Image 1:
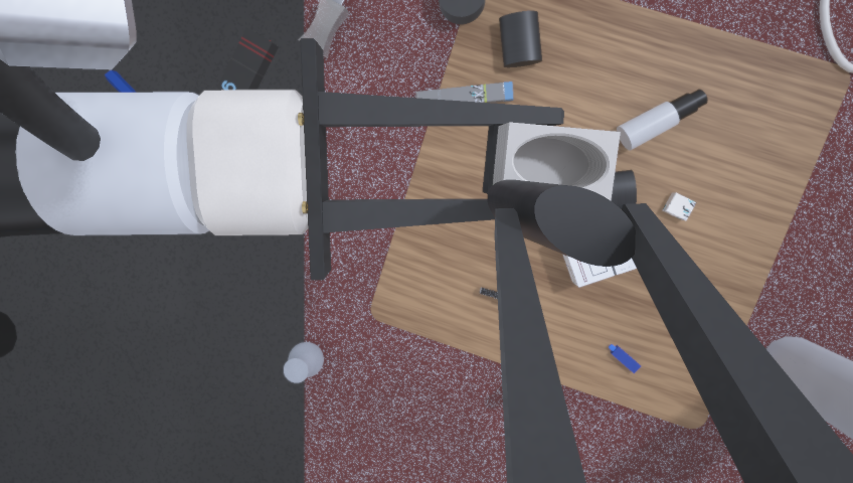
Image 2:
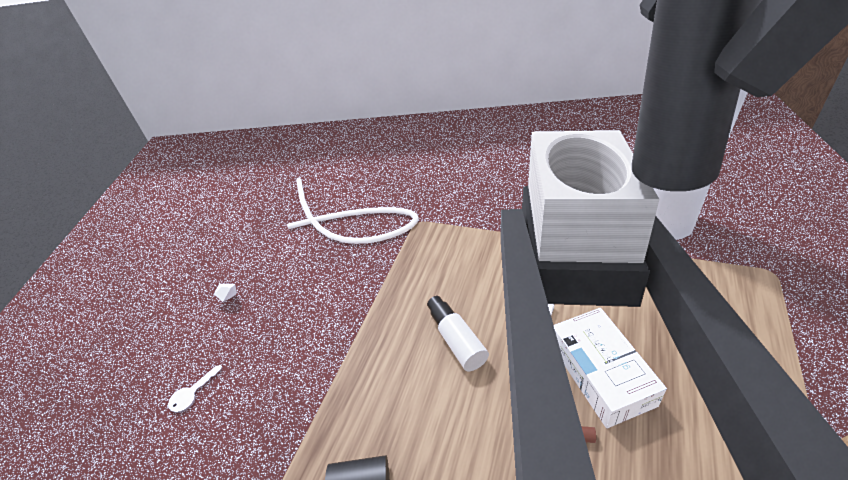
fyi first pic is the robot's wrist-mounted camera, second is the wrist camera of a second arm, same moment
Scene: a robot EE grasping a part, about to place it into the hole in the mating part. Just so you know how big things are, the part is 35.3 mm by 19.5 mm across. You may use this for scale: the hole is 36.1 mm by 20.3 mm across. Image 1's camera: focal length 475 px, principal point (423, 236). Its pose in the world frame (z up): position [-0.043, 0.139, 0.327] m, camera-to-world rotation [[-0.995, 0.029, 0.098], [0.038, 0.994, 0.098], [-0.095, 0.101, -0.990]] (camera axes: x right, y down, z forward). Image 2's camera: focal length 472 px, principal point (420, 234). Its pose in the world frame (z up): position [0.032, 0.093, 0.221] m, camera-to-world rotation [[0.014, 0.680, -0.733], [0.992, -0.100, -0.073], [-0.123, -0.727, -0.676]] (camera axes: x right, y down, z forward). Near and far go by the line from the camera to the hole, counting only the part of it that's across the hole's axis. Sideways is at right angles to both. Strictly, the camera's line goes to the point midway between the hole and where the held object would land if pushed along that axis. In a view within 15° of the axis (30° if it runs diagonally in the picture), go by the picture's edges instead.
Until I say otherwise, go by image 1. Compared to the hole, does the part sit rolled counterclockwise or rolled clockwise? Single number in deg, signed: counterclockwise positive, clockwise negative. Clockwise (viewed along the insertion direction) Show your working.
Across its leading end, its midline runs from (516, 234) to (540, 188)
Matched to the hole, that would run from (525, 236) to (531, 185)
So it's rolled about 23° clockwise
=> -23
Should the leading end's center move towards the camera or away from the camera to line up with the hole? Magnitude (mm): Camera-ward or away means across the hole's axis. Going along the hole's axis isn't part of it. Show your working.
Image 1: leading end at (528, 211), hole at (561, 163)
Image 2: leading end at (674, 165), hole at (586, 160)
Let g be the gap along the axis, d the offset away from image 1's camera, and s the offset downward in image 1
s ≈ 19.7 mm
In image 1 it looks -10.9 mm out along the axis: 0.33 g + 0.93 d - 0.15 s = -10.9
In image 2 it looks 0.5 mm out along the axis: 0.91 g + 0.42 d + 0.06 s = 0.5
Solving: g = 3.8 mm, d = -9.9 mm
=> 9.9 mm away
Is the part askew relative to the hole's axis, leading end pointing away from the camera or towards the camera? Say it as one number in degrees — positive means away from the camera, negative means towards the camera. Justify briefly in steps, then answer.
Leading end at (528, 211)
30 mm back along its center line: (566, 221)
If it were straight, that would be at (555, 221)
The difference has a component of 11.0 px away from the camera
At about 3.12 px/mm, that's 11.0 / 3.12 = 3.5 mm
Its tail end leans asin(3.5 / 30) = 7° that way, so its leading end points towards the camera
=> -7
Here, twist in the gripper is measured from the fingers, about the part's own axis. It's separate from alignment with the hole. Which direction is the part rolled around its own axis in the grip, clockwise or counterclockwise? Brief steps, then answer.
Across its leading end, its midline runs from (516, 234) to (540, 188)
Square in the fingers, that would run from (528, 236) to (528, 185)
So it's rolled about 30° clockwise
=> clockwise
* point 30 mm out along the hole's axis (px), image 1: (593, 163)
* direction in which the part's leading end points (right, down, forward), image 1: [-0.18, -0.15, 0.97]
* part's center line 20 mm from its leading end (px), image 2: (691, 82)
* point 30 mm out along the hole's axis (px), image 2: (602, 47)
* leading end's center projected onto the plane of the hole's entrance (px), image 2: (671, 179)
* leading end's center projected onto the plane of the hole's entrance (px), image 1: (525, 210)
